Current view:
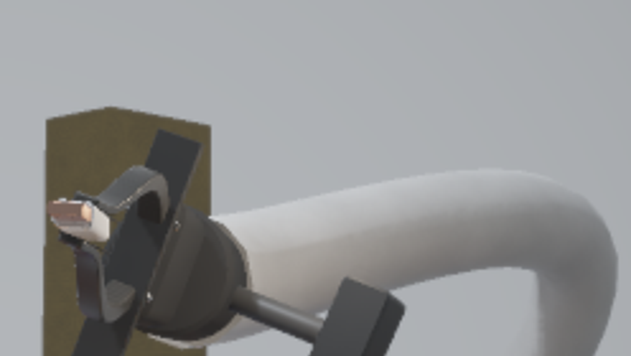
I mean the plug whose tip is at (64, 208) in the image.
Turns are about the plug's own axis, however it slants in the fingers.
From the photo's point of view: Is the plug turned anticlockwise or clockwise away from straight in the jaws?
anticlockwise
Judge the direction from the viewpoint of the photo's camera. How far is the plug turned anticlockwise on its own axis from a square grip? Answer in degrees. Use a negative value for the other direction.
15
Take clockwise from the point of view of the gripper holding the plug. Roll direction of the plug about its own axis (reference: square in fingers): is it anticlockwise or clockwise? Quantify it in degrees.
clockwise, 15 deg
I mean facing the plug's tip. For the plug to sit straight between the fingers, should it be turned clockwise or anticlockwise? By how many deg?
clockwise, 15 deg
